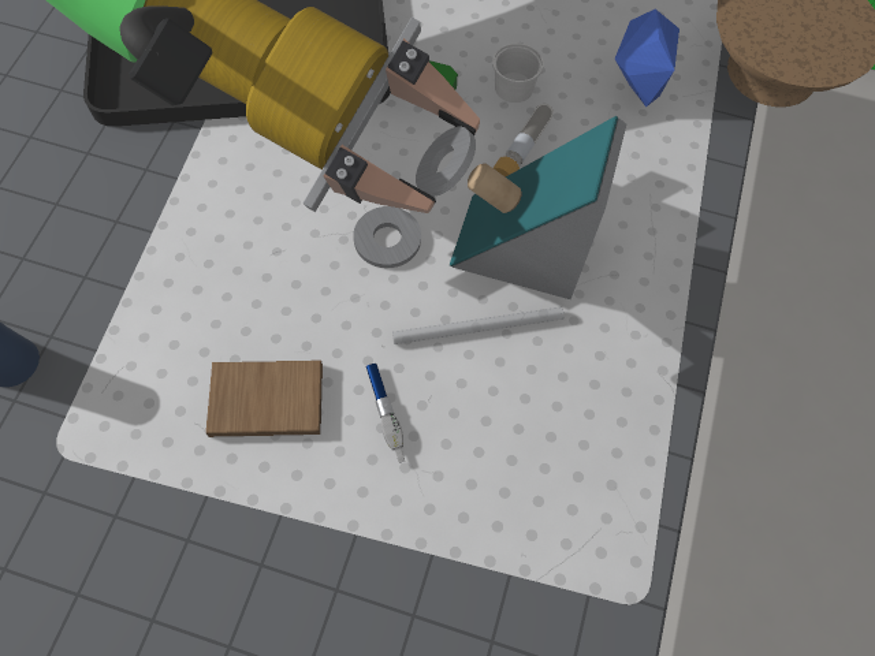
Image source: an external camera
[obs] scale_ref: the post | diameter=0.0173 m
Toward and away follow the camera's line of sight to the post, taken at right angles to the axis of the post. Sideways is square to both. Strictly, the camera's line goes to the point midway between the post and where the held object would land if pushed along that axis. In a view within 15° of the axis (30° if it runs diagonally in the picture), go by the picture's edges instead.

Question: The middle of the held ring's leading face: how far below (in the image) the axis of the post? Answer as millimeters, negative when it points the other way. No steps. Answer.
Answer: 4
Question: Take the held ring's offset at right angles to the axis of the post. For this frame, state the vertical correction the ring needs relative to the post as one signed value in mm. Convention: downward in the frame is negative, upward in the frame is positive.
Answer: +4 mm
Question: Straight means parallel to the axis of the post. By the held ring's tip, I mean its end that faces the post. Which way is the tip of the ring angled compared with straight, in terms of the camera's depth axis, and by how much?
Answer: Away from the camera, 10°
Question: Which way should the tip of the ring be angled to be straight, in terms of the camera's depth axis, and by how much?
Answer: Toward the camera, 10°
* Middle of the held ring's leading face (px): (448, 164)
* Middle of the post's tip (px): (474, 174)
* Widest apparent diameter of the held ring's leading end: 76 px
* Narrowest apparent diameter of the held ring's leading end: 37 px
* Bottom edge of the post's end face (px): (468, 184)
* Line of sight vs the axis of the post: 68°
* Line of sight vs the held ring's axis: 61°
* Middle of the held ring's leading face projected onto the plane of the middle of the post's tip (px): (469, 178)
